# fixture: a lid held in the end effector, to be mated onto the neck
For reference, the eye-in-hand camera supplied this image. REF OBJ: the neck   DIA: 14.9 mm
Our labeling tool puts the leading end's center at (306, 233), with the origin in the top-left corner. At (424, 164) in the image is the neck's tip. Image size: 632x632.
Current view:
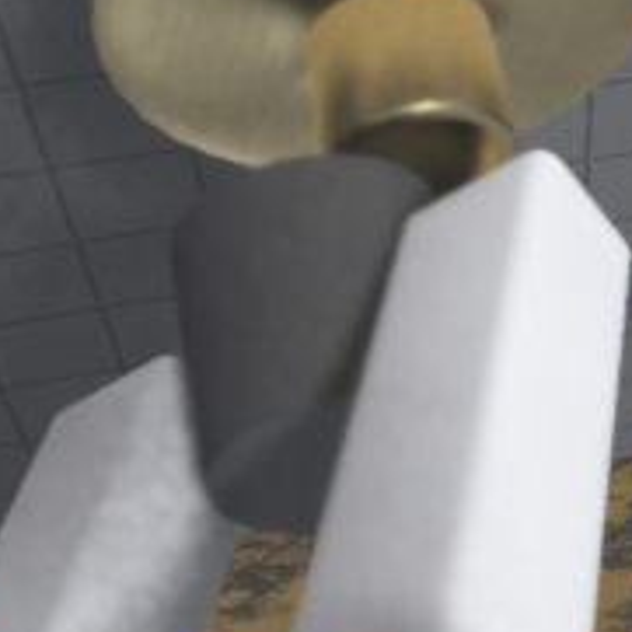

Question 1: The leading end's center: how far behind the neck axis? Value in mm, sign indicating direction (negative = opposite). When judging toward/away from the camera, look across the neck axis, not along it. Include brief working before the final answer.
Leading end at (306, 233), neck at (424, 164)
Gap along the axis ≈ 3.7 mm
Pushed straight on, it lands at (299, 193)
Its miss has a component of 6.2 px away from the viewer
Scale that way ≈ 7.32 px/mm
Offset = 6.2 / 7.32 = 0.8 mm
Answer: 0.8
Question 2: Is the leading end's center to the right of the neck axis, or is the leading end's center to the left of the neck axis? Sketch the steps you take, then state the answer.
Leading end at (306, 233), neck at (424, 164)
Gap along the axis ≈ 3.7 mm
Pushed straight on, it lands at (299, 193)
Its miss has a component of 127.7 px to the left
Scale that way ≈ 13.19 px/mm
Offset = 127.7 / 13.19 = 9.7 mm
Answer: Left
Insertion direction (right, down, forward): [-0.26, -0.83, 0.48]
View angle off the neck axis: 56 degrees
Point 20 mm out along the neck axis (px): (472, 387)
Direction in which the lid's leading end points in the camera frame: [-0.28, -0.82, 0.49]
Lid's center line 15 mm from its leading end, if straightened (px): (337, 404)
